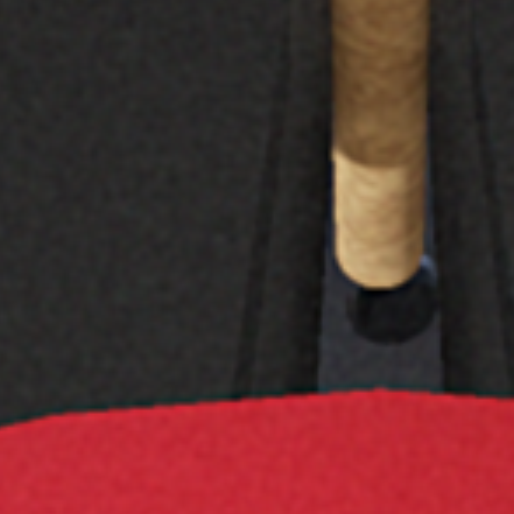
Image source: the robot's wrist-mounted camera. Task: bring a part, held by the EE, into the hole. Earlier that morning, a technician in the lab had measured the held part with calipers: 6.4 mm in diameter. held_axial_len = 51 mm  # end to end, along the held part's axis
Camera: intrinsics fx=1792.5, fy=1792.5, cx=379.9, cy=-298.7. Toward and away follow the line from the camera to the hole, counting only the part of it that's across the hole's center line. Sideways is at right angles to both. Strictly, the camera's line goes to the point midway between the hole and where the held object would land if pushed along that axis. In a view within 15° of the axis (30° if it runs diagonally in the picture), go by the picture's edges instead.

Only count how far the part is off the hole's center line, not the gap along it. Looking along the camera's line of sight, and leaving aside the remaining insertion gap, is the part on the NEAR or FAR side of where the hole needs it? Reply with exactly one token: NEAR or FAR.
FAR
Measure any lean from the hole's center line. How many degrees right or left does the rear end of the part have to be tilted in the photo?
15° left.
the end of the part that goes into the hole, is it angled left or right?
left
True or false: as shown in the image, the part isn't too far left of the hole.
True
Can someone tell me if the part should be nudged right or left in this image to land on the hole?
It should be nudged left.
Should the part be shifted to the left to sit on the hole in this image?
Yes
